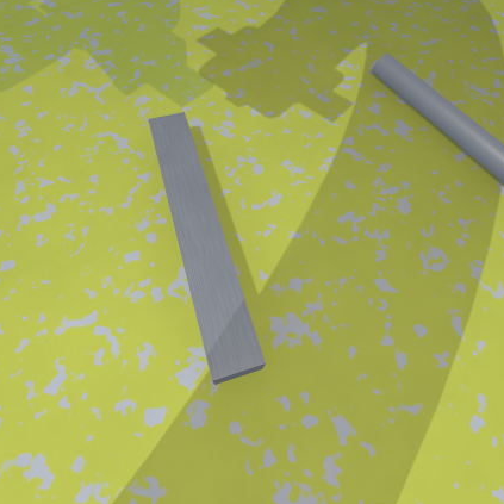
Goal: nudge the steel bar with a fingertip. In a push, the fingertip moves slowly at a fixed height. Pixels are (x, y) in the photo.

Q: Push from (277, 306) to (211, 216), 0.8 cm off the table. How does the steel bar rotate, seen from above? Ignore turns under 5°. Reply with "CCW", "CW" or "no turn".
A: no turn
